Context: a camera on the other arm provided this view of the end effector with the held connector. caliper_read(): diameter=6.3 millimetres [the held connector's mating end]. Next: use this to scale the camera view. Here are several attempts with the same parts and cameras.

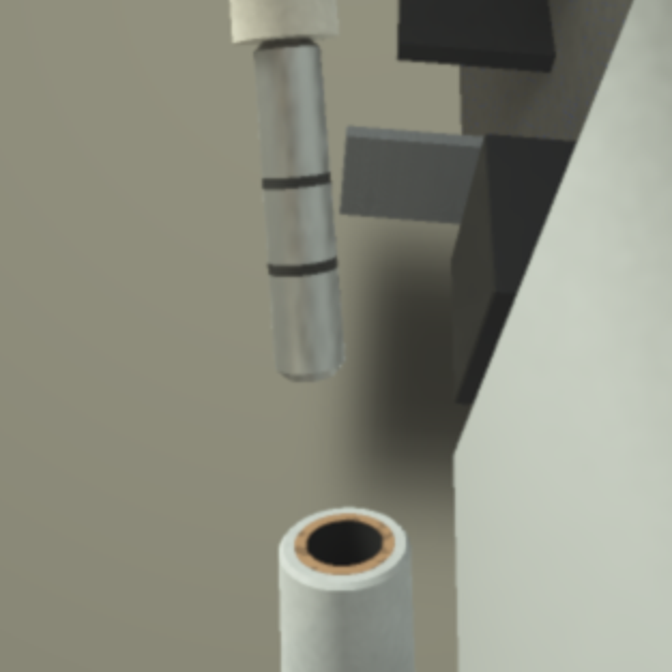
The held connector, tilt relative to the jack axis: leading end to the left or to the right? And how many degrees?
Right, 3 deg
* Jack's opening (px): (344, 542)

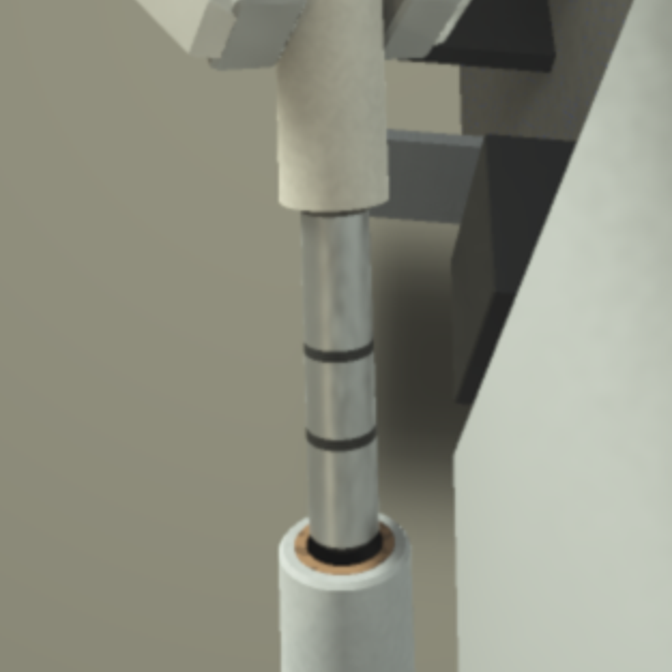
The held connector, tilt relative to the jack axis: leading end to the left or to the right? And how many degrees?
0 deg
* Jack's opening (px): (344, 542)

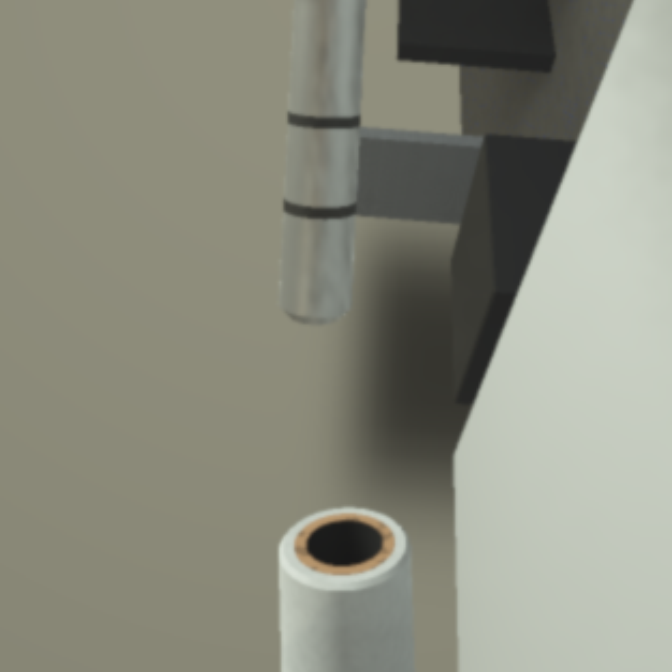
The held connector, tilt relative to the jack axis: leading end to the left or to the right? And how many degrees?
Left, 5 deg
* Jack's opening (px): (344, 542)

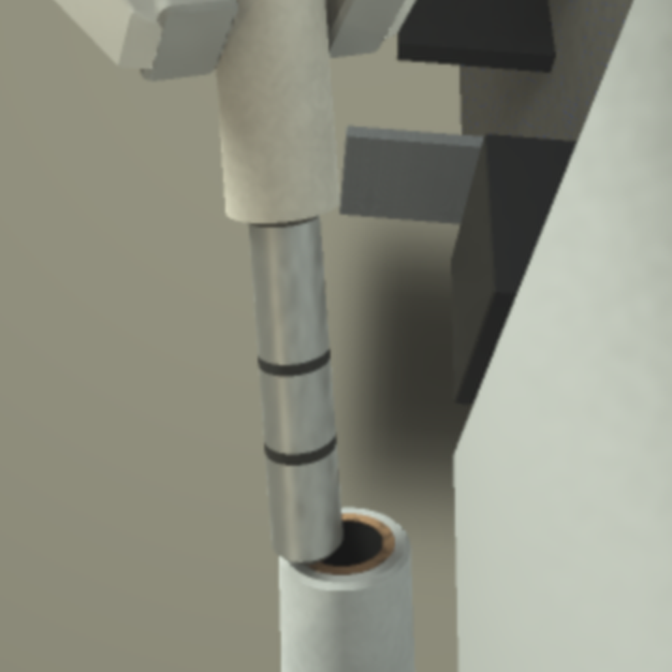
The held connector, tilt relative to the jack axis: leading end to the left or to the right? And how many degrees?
Right, 3 deg
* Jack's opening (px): (344, 542)

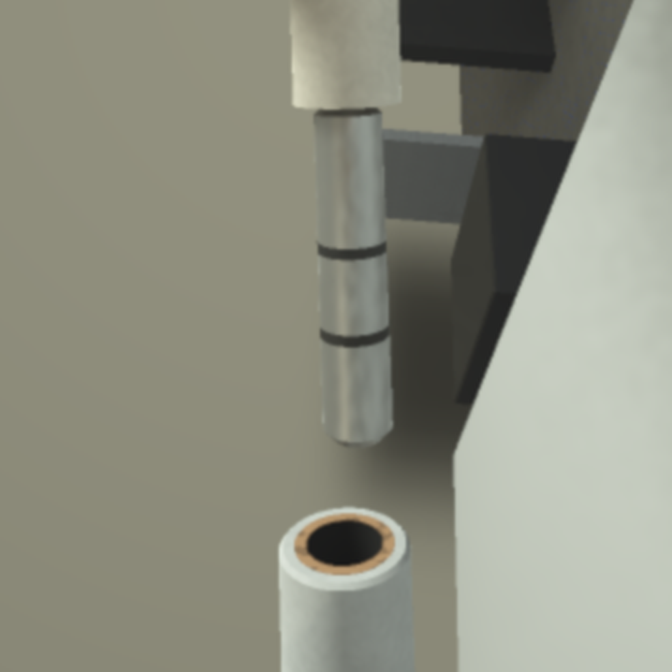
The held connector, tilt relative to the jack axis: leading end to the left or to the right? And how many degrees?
0 deg
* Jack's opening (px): (344, 542)

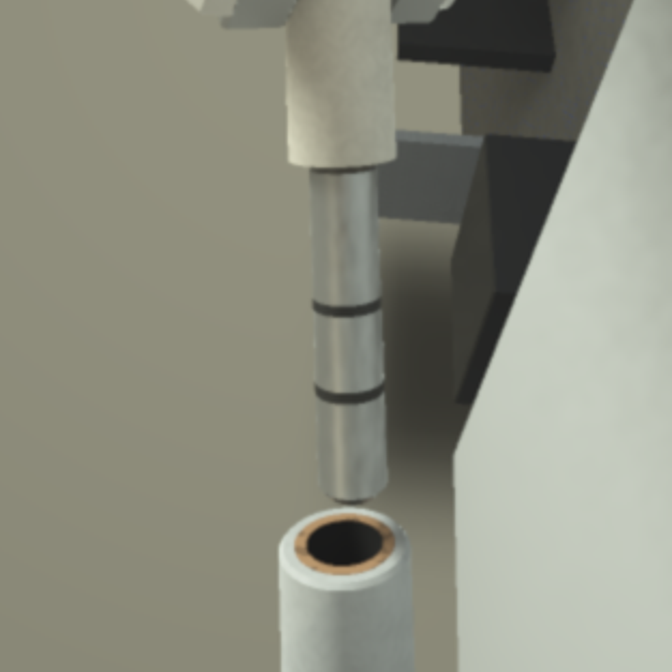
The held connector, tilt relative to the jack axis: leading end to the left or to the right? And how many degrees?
0 deg
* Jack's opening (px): (344, 542)

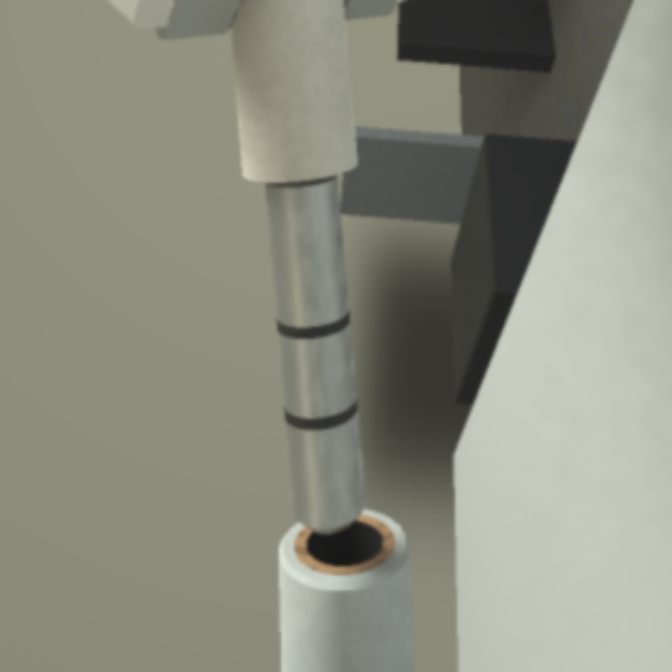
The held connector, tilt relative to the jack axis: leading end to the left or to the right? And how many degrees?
Right, 3 deg
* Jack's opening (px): (344, 542)
